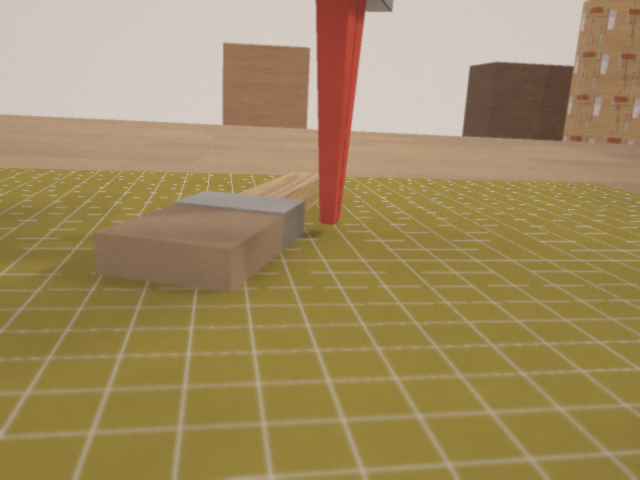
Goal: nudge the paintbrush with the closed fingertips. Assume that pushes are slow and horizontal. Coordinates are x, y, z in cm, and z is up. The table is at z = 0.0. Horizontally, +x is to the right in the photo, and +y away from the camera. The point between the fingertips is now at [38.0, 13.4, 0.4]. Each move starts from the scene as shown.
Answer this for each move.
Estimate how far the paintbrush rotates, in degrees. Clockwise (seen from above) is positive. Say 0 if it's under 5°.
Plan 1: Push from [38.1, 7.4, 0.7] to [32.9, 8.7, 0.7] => 20
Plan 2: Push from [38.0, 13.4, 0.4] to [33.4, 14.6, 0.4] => -28
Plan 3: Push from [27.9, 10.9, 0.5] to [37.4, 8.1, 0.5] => -37
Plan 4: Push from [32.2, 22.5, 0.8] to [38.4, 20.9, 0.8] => 14
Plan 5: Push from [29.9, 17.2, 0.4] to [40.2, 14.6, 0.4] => 43
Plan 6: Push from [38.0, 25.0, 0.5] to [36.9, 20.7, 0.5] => 0
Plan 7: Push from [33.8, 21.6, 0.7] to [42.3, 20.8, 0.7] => 21
